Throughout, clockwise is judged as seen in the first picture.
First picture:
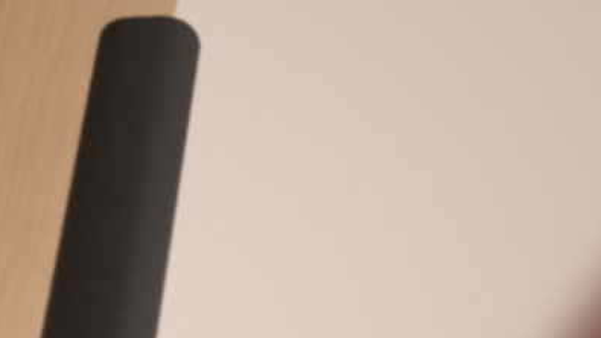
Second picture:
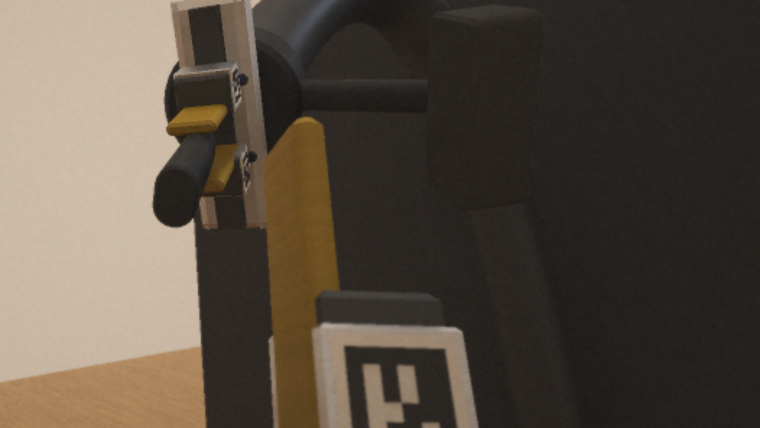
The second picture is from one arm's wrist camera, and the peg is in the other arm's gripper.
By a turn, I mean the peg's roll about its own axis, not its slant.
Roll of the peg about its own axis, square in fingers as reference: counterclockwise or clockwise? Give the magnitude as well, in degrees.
14° counterclockwise
